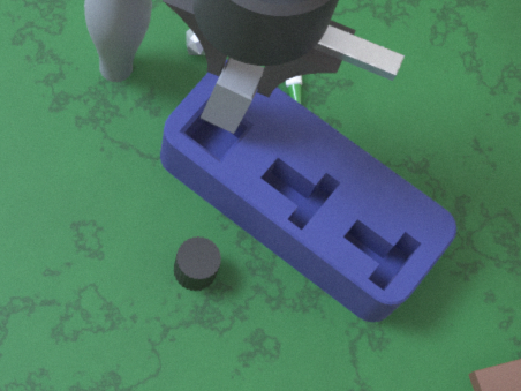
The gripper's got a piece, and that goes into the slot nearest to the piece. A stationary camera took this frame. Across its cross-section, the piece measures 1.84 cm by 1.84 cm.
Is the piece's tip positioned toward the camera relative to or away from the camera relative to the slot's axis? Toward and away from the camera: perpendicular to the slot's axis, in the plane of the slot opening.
away
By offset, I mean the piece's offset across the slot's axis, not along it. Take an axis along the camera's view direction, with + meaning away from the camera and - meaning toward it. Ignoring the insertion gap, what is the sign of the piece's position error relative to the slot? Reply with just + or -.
+
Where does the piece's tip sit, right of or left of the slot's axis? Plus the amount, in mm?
1 mm right
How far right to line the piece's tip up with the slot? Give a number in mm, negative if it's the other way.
-1
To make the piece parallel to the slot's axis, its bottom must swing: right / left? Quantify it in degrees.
6° right
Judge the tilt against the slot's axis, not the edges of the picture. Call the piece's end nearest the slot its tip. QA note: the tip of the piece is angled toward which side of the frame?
Left
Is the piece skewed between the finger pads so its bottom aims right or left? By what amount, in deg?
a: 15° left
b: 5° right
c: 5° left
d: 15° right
c
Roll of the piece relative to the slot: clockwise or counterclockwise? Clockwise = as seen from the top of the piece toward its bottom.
counterclockwise
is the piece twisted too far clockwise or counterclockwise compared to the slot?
counterclockwise
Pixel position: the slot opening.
(216,128)
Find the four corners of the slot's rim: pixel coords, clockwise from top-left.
(212,99), (248,125), (220,158), (184,131)
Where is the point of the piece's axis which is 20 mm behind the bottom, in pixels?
(233,93)
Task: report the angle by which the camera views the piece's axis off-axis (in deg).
29
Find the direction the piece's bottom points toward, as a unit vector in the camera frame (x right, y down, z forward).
[-0.10, 0.28, 0.95]
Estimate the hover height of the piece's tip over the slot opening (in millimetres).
8
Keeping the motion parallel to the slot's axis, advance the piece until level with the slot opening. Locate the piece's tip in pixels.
(221,118)
